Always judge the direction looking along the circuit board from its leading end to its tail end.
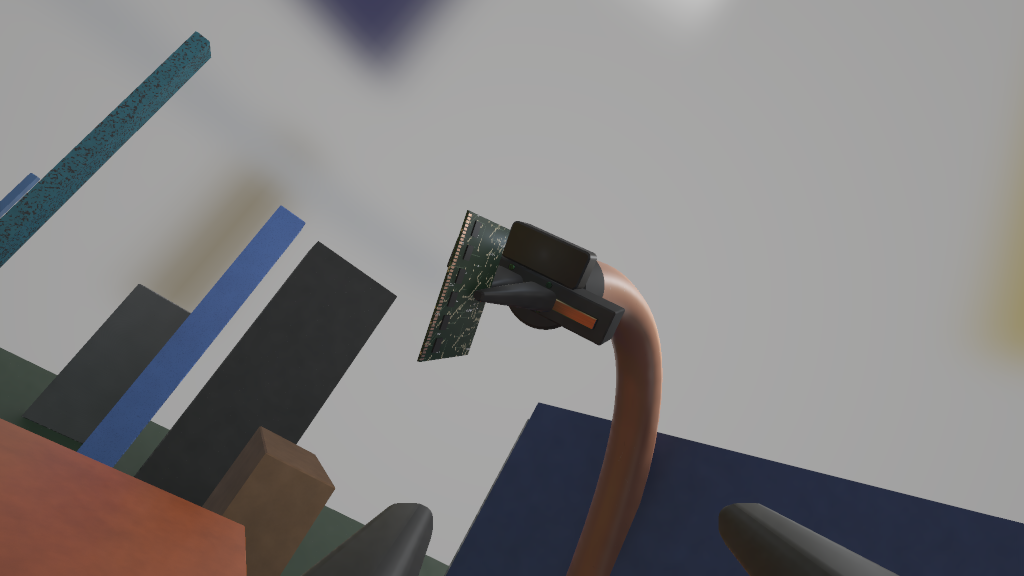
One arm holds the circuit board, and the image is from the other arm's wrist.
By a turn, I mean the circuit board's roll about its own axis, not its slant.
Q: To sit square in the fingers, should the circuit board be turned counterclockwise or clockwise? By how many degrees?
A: clockwise, 6 degrees
